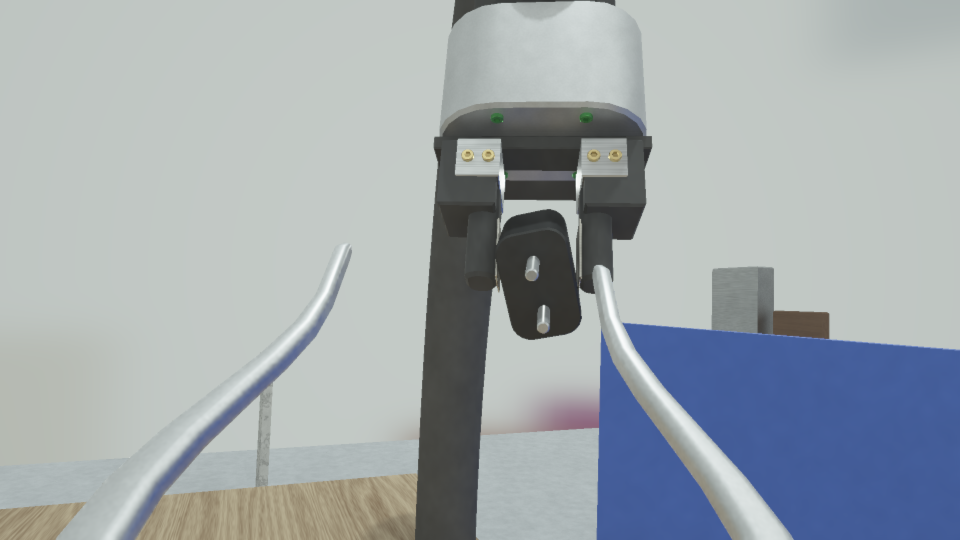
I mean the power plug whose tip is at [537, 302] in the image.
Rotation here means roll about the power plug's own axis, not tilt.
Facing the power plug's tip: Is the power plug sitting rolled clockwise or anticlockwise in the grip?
anticlockwise
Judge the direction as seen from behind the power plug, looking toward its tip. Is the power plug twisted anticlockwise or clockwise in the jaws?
clockwise
